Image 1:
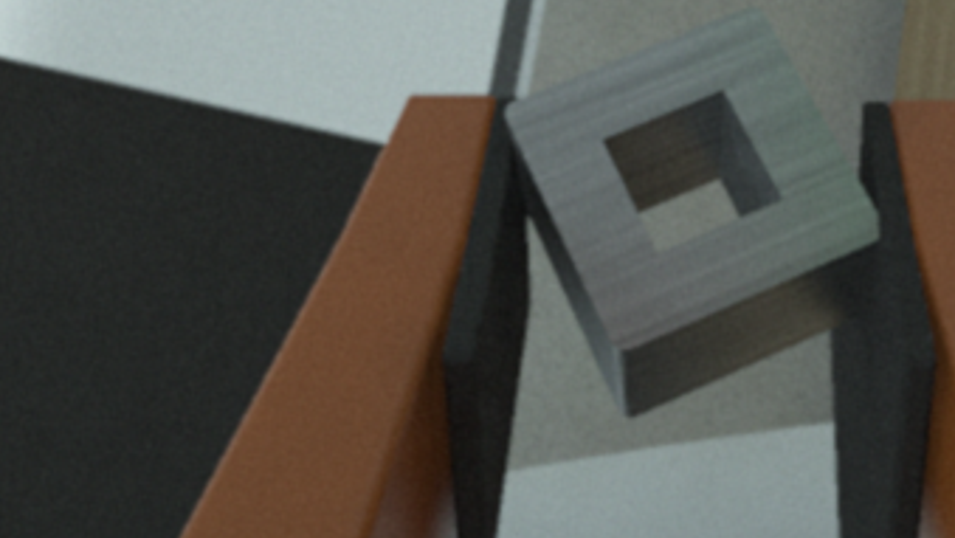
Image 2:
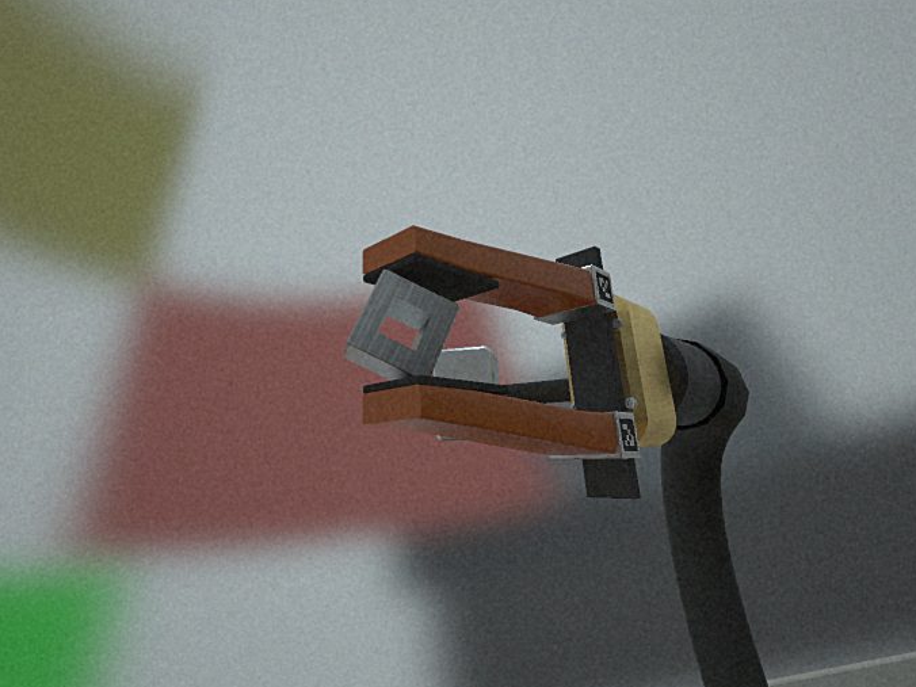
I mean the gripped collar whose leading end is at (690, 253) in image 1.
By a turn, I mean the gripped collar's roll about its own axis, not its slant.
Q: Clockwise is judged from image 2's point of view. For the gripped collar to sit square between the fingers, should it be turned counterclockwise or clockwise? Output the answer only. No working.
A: Counterclockwise
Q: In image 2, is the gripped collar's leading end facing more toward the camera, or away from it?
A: Toward
